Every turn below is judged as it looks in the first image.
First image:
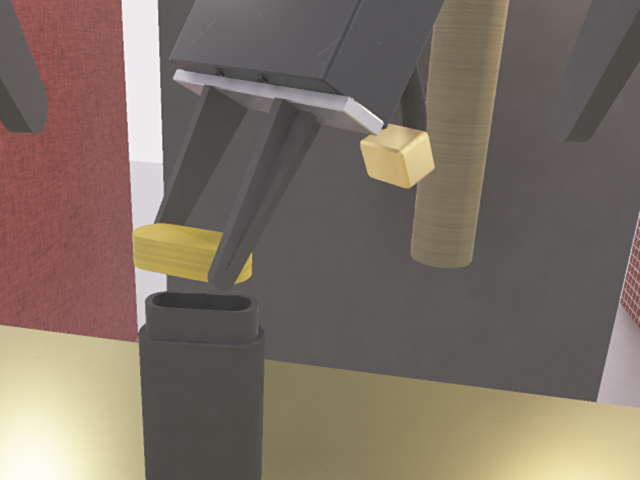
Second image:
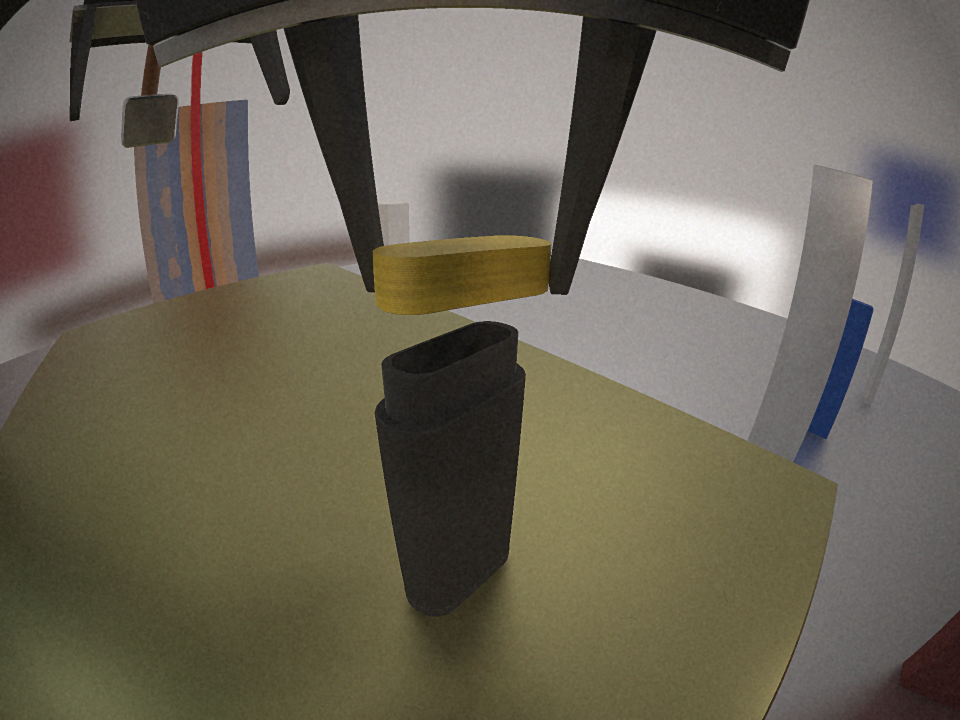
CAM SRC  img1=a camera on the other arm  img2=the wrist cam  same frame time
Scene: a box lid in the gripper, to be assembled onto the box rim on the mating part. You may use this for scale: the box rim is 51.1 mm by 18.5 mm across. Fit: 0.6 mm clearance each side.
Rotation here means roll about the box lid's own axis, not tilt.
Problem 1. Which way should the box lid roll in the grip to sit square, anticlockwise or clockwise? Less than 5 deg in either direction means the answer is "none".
Clockwise
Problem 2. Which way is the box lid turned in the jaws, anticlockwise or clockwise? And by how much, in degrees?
Anticlockwise, 31 deg
